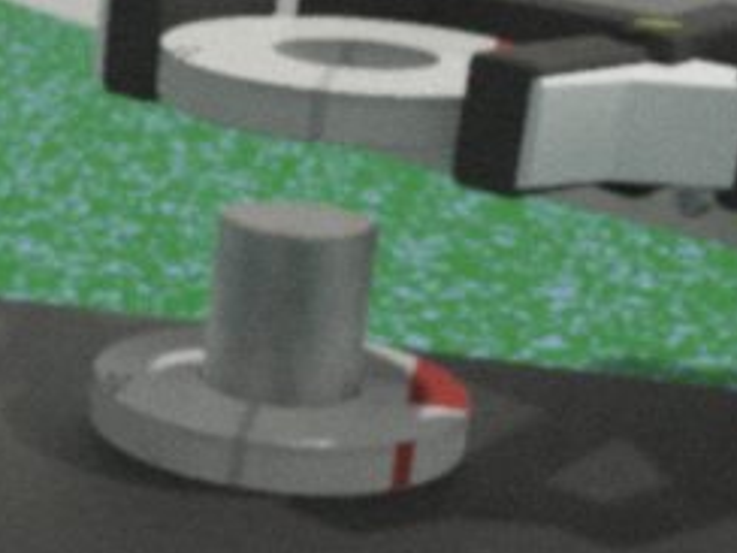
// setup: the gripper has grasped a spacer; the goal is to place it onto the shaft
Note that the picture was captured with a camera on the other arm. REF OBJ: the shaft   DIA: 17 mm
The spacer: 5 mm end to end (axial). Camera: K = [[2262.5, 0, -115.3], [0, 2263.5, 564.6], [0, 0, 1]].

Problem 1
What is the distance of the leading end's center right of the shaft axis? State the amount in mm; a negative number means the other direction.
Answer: 3.8
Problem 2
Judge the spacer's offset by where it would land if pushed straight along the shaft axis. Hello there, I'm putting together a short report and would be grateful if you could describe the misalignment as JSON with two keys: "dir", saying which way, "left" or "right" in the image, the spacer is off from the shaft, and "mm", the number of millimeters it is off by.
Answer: {"dir": "right", "mm": 3.8}
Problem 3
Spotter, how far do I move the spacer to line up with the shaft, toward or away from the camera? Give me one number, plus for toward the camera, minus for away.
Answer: +5.0 mm
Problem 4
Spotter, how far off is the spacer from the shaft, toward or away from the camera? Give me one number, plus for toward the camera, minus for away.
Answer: -5.0 mm
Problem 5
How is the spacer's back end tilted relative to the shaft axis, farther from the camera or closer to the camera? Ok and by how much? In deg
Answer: 0°
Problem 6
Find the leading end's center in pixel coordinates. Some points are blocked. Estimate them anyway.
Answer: x=349, y=104
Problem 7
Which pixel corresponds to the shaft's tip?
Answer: x=299, y=221
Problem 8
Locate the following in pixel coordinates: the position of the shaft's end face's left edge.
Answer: x=219, y=214
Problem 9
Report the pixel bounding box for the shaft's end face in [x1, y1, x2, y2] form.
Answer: [219, 201, 379, 243]
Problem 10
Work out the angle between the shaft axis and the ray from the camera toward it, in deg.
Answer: 76
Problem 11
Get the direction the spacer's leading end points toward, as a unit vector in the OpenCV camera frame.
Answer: [-0.04, 0.91, 0.40]
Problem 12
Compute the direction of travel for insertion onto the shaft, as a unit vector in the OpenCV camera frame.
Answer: [-0.05, 0.92, 0.40]
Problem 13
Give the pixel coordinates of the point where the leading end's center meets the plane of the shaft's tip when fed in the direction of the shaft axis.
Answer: x=336, y=214
